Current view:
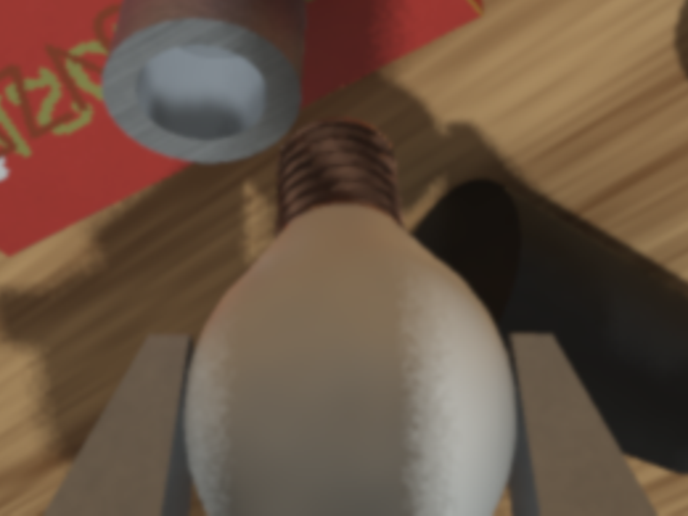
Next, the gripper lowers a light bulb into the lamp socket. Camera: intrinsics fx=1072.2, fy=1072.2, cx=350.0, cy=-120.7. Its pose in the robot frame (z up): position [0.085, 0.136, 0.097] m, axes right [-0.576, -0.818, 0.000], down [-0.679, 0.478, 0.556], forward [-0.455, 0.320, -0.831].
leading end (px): [335, 160]
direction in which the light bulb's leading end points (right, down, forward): [-0.05, -0.47, 0.88]
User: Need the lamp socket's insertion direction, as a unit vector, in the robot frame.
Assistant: [0.00, 0.00, -1.00]
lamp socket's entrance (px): [201, 94]
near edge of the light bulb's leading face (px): [341, 115]
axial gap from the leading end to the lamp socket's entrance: 3.8 mm
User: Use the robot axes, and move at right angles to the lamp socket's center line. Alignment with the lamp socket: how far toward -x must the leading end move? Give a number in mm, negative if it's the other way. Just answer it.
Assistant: -12.0
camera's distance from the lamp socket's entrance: 10.9 cm
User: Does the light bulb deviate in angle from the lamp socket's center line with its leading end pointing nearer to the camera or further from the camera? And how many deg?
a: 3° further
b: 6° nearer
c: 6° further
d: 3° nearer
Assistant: c
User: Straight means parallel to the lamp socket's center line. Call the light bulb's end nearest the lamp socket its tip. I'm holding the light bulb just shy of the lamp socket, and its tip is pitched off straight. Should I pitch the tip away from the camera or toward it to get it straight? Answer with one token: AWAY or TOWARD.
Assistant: TOWARD
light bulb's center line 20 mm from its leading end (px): [345, 329]
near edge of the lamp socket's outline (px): [203, 45]
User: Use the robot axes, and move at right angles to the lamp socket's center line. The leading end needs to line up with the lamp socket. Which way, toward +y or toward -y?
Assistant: +y
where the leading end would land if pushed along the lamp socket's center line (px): [336, 132]
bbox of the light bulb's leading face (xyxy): [277, 115, 393, 203]
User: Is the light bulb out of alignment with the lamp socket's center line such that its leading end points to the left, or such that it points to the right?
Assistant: left
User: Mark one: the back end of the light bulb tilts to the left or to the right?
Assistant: right
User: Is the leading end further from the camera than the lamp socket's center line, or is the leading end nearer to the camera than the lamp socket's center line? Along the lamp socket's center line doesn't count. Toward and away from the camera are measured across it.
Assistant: further
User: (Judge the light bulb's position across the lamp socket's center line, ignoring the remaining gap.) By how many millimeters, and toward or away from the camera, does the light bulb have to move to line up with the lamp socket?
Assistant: 4.0 mm toward the camera.
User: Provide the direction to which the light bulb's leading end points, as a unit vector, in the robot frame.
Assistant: [-0.05, 0.10, -0.99]
